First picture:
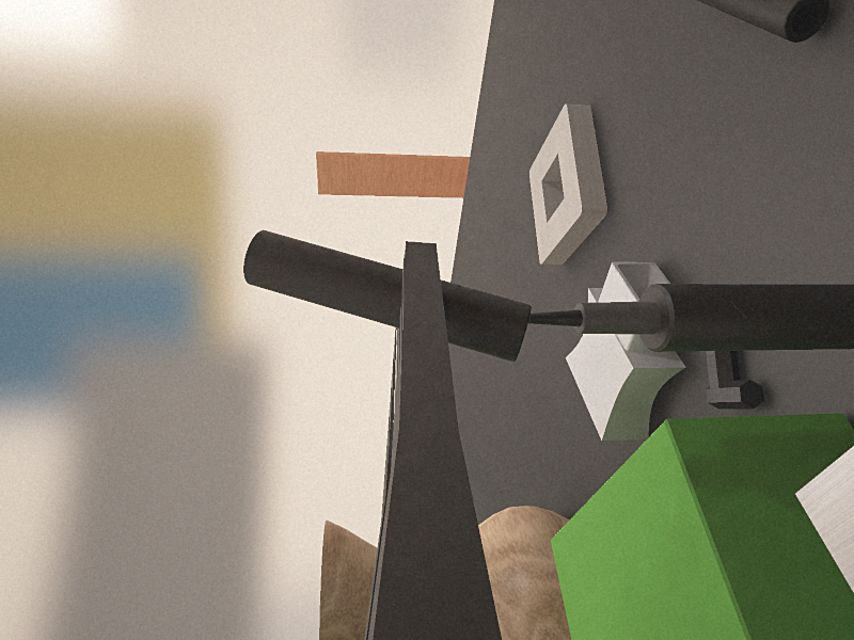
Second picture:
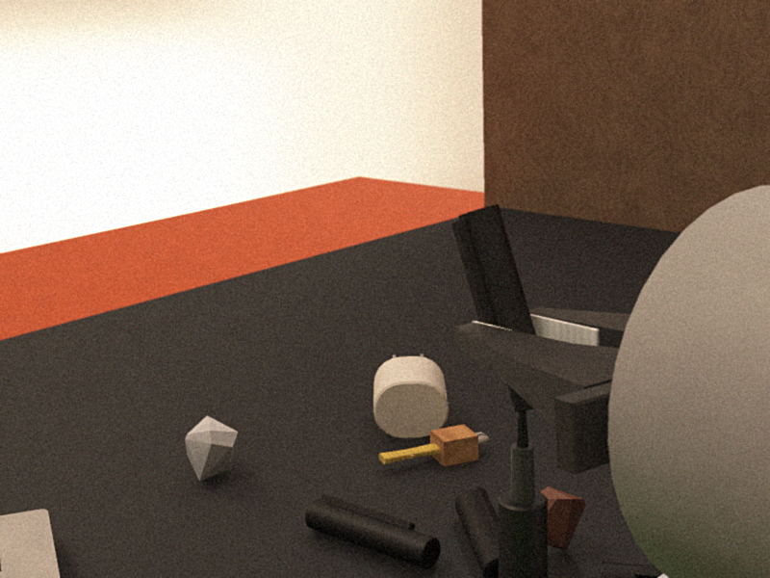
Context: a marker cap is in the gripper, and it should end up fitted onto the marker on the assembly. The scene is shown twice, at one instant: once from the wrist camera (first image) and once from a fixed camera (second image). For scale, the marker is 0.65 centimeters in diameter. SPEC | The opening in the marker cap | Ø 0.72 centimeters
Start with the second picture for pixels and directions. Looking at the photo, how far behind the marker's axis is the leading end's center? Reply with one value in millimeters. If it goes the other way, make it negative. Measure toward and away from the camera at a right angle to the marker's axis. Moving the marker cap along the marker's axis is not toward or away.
-2.4
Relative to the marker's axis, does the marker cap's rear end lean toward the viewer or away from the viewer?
away
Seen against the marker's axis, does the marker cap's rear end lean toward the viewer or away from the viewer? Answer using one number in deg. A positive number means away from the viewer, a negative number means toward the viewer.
15
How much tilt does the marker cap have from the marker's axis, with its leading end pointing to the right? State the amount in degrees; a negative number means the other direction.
16
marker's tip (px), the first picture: x=529, y=318
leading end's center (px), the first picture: x=523, y=333
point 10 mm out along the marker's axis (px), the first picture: x=477, y=318
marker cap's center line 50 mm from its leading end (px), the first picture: x=271, y=261
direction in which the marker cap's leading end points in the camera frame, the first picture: [0.95, 0.28, -0.11]
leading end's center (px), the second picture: x=534, y=406
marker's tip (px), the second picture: x=522, y=410
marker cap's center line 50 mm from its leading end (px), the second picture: x=481, y=220
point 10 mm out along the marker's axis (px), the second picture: x=522, y=374
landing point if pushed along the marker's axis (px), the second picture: x=534, y=413
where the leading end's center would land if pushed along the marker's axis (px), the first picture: x=534, y=333
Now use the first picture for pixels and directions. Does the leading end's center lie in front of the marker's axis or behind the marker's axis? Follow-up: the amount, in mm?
in front, 2.8 mm
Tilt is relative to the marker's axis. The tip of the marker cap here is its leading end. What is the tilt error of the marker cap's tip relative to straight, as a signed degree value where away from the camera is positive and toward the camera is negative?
-14°
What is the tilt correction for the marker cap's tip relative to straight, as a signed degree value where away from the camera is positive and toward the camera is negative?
+14°
